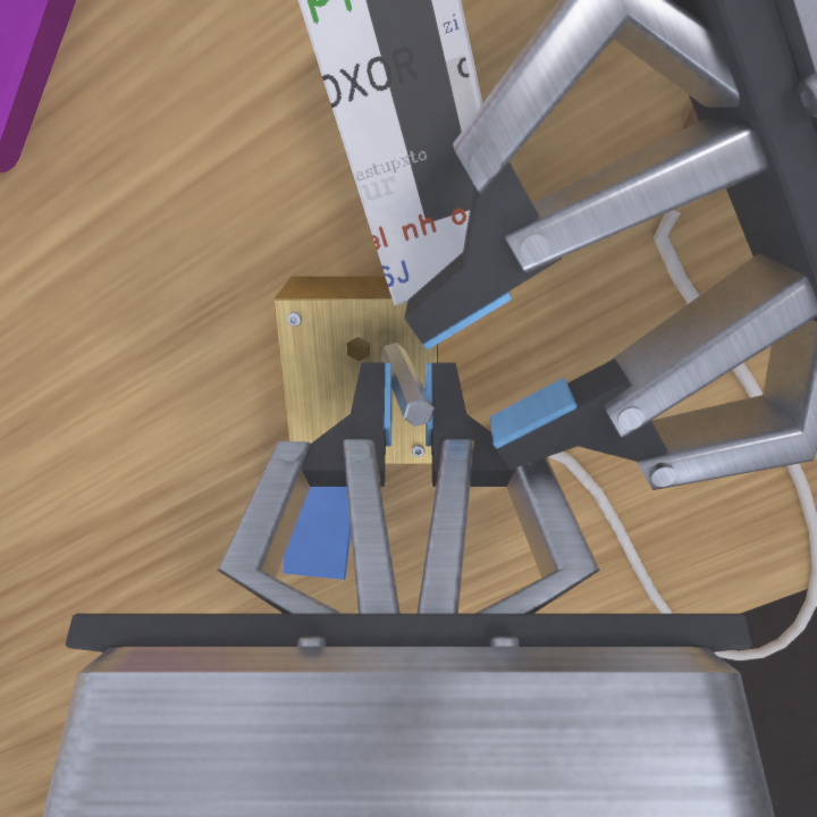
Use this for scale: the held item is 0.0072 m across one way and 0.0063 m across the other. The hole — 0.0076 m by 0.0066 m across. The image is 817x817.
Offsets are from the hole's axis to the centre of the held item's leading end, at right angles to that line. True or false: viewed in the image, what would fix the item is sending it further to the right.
False
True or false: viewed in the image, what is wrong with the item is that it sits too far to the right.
True
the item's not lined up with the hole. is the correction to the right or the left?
to the left
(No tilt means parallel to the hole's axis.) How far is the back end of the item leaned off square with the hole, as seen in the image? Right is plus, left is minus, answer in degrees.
11°
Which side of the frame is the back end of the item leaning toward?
Right
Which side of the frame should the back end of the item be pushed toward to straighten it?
Left
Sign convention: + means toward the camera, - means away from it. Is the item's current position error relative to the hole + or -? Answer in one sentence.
The error is +.
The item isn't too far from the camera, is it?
No, it isn't.
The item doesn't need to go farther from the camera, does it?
Yes, it does.
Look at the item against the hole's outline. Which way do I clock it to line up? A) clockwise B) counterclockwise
B
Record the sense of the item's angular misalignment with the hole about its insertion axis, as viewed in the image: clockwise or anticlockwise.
clockwise
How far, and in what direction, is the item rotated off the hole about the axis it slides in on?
16 degrees clockwise
